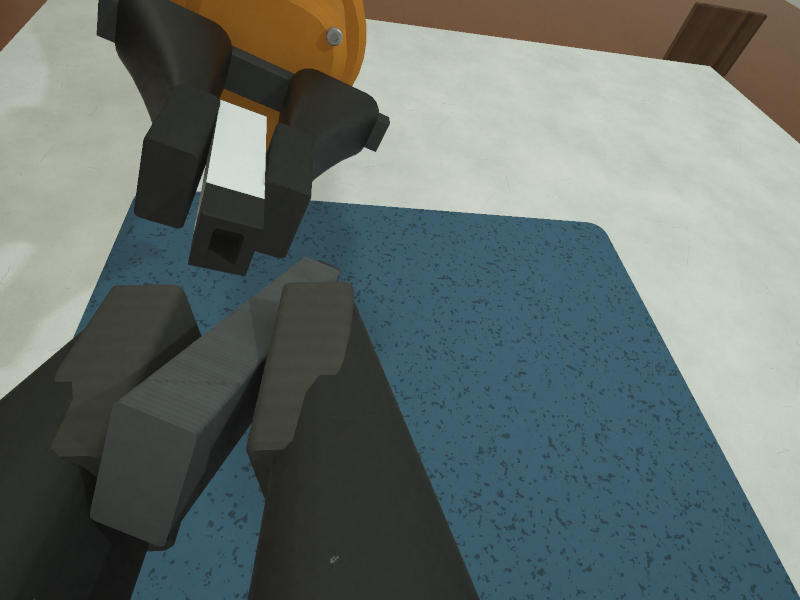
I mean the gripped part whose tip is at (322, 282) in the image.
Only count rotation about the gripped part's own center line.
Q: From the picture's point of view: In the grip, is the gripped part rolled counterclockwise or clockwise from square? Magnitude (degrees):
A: clockwise, 22.5 degrees

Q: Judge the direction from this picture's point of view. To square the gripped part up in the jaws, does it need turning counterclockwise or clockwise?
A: counterclockwise
